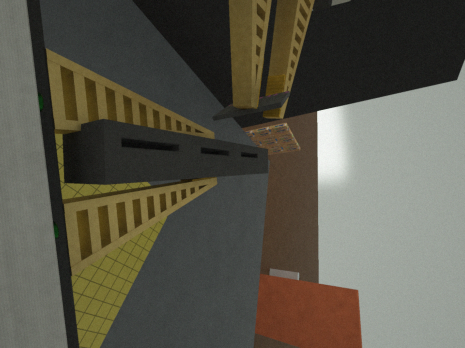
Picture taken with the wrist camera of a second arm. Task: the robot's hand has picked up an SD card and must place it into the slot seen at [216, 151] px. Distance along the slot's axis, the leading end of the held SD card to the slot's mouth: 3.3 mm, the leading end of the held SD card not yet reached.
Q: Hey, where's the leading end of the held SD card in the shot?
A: (222, 111)
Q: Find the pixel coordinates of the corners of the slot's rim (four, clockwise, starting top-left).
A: (201, 147), (229, 150), (229, 155), (201, 153)
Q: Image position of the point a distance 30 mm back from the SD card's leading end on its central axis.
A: (281, 99)
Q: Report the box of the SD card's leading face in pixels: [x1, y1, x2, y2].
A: [211, 104, 231, 121]
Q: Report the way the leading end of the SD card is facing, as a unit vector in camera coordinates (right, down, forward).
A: [-0.90, 0.06, 0.43]
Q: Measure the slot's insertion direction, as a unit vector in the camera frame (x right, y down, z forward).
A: [-0.86, 0.00, 0.51]
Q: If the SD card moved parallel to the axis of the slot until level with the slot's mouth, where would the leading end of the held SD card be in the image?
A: (217, 112)
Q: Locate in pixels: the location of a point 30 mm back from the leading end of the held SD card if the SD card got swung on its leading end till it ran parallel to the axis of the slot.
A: (280, 101)
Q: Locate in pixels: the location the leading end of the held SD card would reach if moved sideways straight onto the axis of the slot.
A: (222, 151)
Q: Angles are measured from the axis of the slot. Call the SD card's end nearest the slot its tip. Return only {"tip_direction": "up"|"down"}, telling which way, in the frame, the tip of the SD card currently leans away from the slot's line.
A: {"tip_direction": "down"}
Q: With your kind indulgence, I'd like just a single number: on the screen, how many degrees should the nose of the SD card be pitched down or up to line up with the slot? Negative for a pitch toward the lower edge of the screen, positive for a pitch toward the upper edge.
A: +2.4°
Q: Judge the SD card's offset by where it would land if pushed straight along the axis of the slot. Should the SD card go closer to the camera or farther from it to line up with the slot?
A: Closer
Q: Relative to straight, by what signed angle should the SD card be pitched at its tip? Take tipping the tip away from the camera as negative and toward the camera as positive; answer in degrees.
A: -5.7°
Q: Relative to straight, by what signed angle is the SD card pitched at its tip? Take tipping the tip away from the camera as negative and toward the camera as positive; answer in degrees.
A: +5.7°
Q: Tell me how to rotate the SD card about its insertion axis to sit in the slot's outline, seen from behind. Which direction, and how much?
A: Clockwise, 28.3 degrees
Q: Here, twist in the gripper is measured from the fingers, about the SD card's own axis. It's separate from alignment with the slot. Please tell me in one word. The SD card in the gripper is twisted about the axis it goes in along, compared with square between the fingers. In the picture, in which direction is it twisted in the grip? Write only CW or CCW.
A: CCW
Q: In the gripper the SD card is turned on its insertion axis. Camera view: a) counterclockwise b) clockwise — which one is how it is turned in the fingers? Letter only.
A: a
